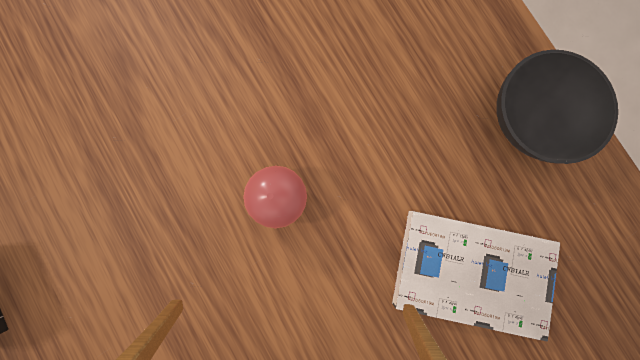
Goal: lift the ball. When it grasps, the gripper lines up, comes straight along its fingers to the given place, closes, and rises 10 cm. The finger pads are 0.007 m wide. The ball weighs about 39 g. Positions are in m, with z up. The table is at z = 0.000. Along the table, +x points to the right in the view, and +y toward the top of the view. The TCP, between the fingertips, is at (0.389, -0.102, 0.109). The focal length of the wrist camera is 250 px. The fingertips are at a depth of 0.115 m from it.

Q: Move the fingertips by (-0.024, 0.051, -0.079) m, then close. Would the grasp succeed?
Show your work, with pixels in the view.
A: Open fingertips: (209, 196) and (336, 199)
Their height above the table: 0.029 m
Way in: clear.
The fingers overlap it by 0.020 m from their tips.
Width at the pads: 0.048 m
Once gripped, the pads press on it about 15° from head-on.
Weight: about 39 g
Center of mass: (276, 196)
The pads can hold that.
Answer: Yes

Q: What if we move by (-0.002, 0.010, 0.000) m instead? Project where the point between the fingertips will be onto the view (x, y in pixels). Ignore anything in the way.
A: (288, 283)

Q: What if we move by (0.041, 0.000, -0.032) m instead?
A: (368, 283)

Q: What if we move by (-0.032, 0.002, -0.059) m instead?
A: (255, 267)
